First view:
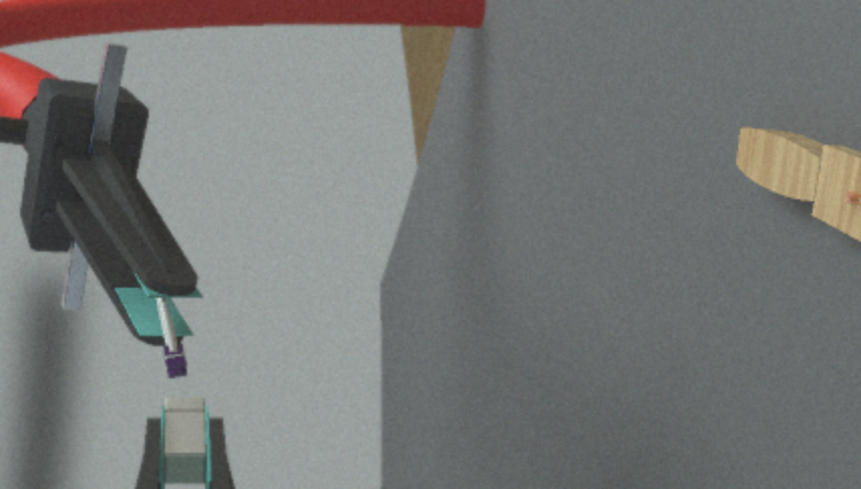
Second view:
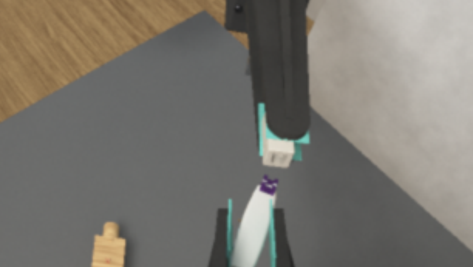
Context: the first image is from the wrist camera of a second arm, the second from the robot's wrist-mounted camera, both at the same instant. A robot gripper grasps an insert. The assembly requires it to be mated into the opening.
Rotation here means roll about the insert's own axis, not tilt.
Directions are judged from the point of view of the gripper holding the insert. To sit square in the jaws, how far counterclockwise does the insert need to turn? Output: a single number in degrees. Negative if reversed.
17
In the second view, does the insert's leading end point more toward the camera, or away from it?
Away
